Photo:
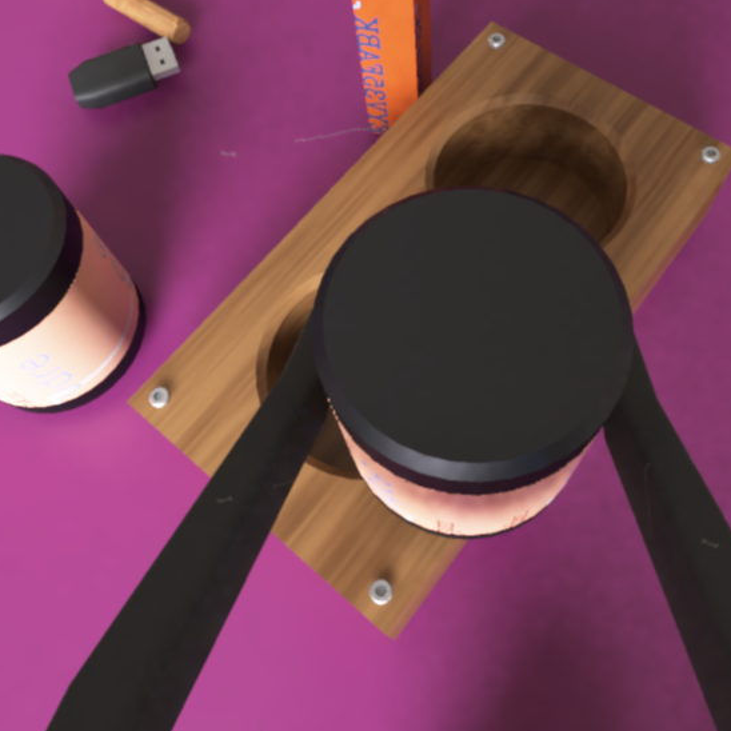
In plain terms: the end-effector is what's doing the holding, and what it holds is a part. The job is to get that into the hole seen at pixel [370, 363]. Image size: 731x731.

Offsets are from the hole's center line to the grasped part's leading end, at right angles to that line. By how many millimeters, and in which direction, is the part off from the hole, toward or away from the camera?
17.2 mm toward the camera
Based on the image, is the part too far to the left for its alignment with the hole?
No
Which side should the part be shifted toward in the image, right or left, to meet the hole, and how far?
Left, 18.4 mm
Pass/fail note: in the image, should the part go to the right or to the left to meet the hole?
To the left
